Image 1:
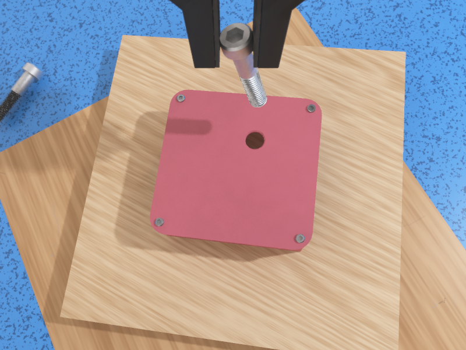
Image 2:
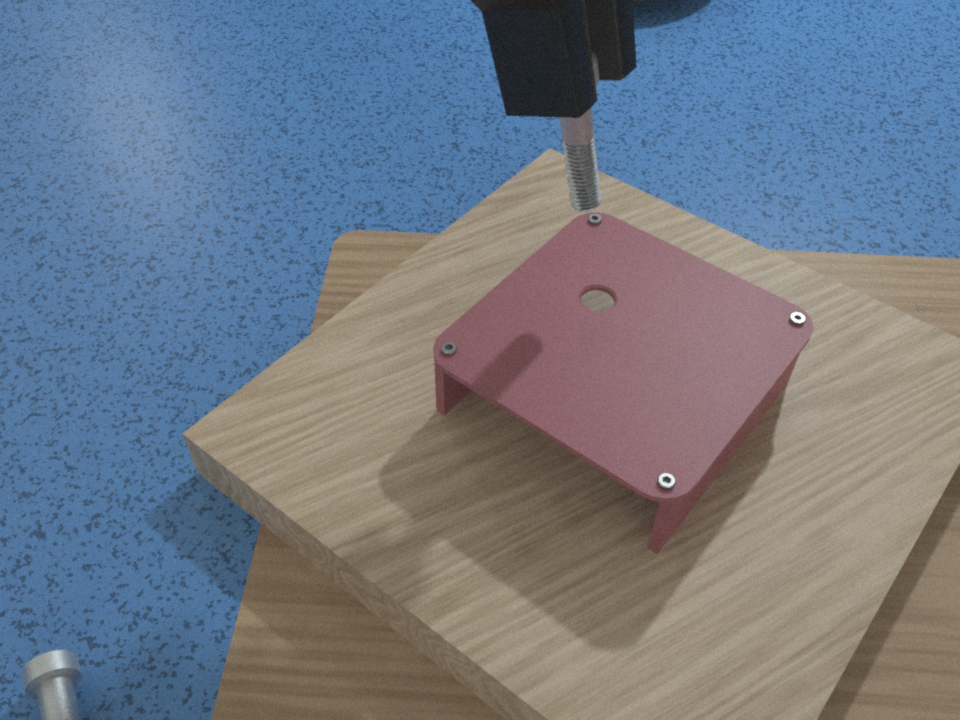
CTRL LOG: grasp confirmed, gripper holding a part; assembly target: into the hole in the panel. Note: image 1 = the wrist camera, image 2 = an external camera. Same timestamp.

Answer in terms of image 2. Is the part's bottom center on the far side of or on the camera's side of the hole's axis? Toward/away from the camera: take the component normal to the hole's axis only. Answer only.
far side
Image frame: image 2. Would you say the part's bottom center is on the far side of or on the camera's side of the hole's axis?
far side
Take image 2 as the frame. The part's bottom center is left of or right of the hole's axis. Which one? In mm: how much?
left, 6.5 mm
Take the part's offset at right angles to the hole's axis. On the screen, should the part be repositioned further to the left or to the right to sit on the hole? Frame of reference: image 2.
It should be repositioned further to the right.
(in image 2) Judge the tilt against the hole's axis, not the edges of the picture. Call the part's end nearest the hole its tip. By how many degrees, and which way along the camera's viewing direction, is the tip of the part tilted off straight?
6° away from the camera
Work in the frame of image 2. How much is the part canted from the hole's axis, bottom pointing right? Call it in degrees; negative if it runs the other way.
10
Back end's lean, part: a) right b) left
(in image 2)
b
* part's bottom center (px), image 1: (258, 100)
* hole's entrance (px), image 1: (254, 139)
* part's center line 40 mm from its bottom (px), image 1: (236, 40)
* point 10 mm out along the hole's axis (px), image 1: (253, 132)
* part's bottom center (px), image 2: (585, 202)
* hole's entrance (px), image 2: (598, 297)
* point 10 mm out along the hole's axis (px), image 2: (602, 270)
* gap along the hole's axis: 27.6 mm
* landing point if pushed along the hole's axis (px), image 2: (576, 280)
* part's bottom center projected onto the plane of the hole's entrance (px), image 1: (260, 124)
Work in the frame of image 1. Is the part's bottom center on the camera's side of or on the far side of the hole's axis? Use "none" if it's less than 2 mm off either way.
far side
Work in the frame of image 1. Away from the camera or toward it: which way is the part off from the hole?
away
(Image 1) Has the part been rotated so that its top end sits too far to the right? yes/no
no
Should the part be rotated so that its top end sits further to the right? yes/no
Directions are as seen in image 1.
yes
